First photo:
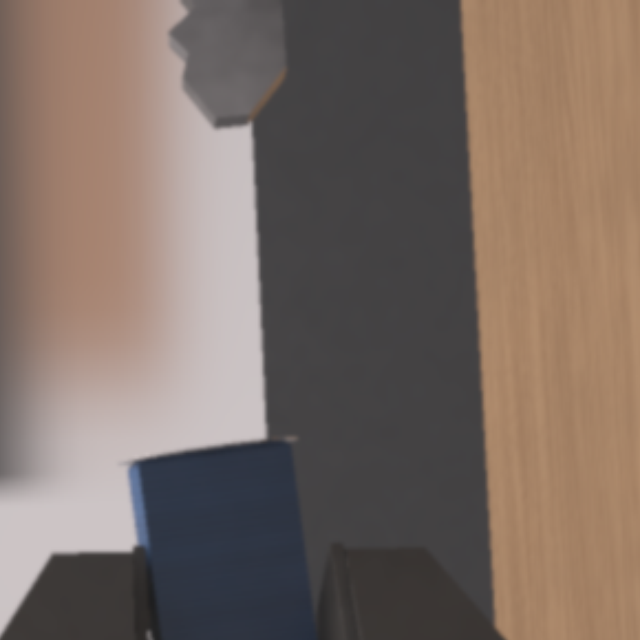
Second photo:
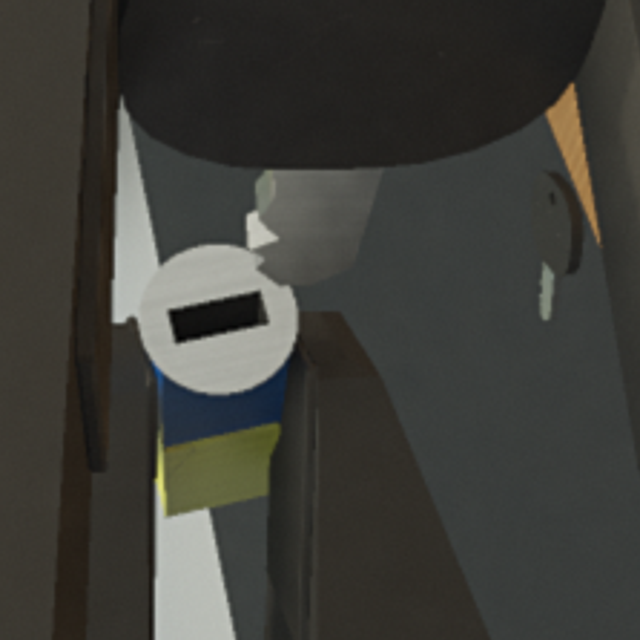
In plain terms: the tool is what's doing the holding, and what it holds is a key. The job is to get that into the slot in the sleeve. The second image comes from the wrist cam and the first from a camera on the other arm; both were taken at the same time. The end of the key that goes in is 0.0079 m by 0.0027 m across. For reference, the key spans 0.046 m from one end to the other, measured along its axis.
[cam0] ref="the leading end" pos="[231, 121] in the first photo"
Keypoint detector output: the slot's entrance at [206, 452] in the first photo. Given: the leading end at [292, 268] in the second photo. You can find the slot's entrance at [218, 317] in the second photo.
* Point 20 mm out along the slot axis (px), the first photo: [170, 188]
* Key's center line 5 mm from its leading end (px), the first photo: [226, 49]
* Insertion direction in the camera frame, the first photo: [0.14, 0.99, 0.03]
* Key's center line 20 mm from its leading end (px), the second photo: [327, 132]
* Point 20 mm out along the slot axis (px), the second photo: [222, 207]
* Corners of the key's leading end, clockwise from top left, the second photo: [275, 252], [306, 251], [310, 285], [278, 286]
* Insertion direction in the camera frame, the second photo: [-0.01, 0.61, 0.80]
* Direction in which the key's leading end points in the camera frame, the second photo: [-0.06, 0.60, 0.80]
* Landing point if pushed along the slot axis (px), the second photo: [278, 387]
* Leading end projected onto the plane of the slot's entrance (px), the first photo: [273, 437]
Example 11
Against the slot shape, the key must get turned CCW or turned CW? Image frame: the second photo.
CCW
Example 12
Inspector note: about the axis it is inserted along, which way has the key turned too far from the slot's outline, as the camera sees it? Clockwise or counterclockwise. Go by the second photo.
clockwise
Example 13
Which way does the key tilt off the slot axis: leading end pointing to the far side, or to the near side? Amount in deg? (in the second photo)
0°
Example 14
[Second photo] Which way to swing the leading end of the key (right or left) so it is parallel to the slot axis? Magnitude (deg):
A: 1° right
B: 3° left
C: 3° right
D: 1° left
C
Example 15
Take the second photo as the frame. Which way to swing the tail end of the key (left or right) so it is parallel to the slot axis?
Left
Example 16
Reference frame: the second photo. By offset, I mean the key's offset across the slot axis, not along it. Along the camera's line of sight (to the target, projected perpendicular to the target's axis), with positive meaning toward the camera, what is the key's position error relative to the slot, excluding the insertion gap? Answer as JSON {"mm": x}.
{"mm": 5.8}
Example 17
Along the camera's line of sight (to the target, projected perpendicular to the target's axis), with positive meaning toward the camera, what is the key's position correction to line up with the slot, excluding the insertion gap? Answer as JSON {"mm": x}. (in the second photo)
{"mm": -5.8}
